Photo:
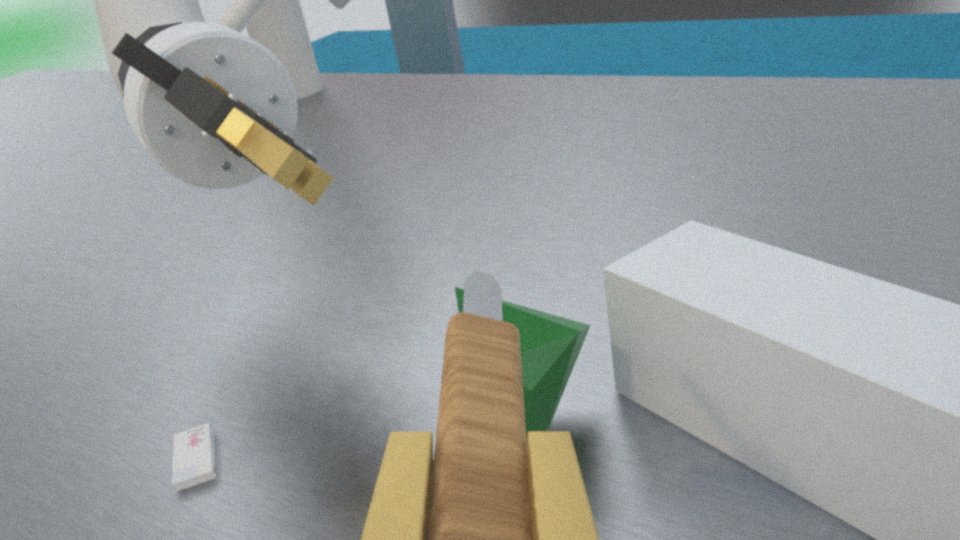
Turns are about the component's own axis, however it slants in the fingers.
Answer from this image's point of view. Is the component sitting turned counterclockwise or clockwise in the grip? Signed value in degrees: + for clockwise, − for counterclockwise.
14.6
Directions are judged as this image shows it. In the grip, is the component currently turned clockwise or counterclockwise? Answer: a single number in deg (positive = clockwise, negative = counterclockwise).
14.6
